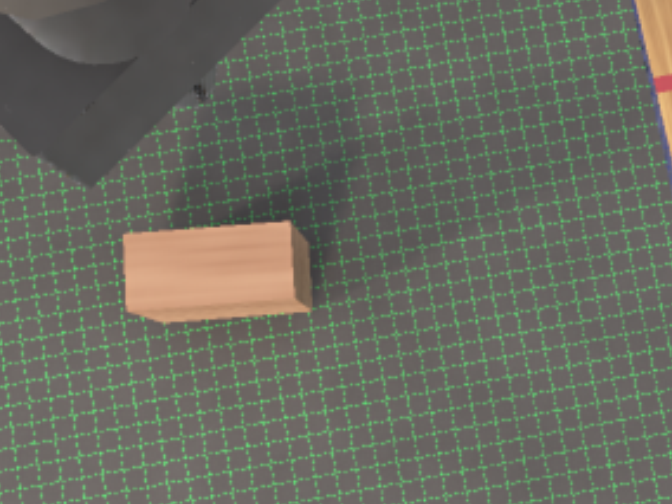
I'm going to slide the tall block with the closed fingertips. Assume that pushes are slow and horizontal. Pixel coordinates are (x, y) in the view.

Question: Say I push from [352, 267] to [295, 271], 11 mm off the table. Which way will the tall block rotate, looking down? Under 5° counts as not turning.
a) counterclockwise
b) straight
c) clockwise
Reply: b
